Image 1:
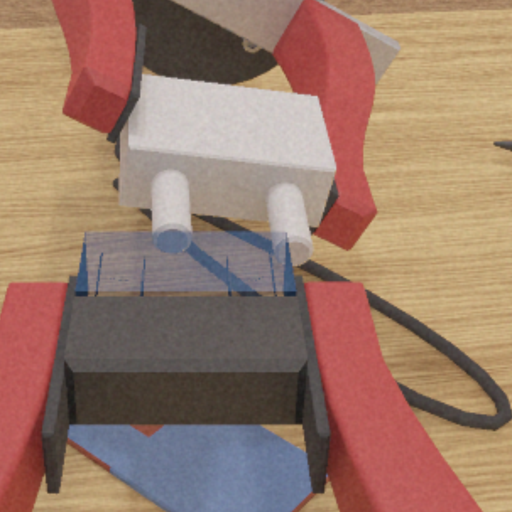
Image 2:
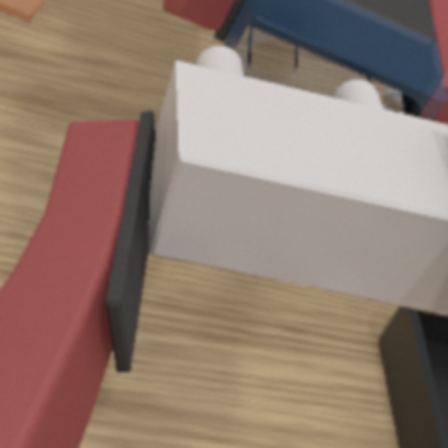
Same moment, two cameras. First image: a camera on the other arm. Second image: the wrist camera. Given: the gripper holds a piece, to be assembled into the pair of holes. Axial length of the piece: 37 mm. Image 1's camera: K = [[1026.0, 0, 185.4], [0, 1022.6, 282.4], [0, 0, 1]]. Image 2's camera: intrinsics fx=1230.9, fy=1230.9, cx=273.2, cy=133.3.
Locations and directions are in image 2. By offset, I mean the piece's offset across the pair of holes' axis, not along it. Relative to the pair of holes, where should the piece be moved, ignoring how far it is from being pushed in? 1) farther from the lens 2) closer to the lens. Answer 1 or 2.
1

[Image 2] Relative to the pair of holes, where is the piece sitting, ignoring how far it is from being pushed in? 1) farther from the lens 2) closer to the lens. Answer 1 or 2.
2

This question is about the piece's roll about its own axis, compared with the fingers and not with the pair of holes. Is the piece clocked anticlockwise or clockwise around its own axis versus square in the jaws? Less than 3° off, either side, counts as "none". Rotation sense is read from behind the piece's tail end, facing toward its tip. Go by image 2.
Clockwise

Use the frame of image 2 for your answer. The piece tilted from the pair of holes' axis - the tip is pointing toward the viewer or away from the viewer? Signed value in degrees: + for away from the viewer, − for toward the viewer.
6

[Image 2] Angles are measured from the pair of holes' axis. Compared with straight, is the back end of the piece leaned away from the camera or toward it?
Toward the camera

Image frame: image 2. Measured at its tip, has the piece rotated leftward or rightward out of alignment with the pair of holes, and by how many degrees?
Leftward, 6°

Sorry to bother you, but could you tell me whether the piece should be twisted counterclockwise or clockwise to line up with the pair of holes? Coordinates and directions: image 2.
Clockwise

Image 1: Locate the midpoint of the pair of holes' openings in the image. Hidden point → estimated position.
(185, 260)

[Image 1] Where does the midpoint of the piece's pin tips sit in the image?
(233, 247)

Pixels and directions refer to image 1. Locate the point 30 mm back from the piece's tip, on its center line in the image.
(220, 135)

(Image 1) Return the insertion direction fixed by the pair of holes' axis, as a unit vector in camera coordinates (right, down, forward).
[0.00, 0.54, -0.84]

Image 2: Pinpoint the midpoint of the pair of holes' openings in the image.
(335, 89)

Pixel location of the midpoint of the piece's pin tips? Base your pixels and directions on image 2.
(287, 82)

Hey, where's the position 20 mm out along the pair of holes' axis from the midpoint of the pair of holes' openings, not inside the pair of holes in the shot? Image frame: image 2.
(340, 180)

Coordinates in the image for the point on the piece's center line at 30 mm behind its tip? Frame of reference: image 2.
(314, 203)

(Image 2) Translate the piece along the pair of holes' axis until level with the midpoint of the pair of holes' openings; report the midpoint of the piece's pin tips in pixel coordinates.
(287, 68)

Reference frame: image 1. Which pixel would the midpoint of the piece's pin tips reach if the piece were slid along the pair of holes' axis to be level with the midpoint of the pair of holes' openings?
(234, 259)

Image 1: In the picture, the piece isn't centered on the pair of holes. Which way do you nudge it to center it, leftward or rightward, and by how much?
Leftward, 7.0 mm
